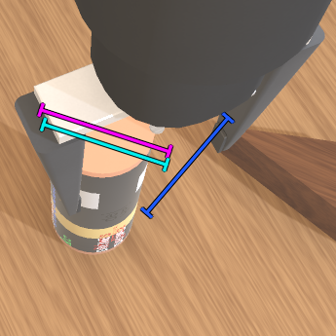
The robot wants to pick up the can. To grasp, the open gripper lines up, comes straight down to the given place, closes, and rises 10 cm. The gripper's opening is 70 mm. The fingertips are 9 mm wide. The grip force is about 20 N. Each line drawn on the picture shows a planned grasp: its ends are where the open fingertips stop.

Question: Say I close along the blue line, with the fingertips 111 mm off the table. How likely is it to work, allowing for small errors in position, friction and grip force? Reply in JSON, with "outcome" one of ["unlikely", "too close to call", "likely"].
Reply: {"outcome": "unlikely"}
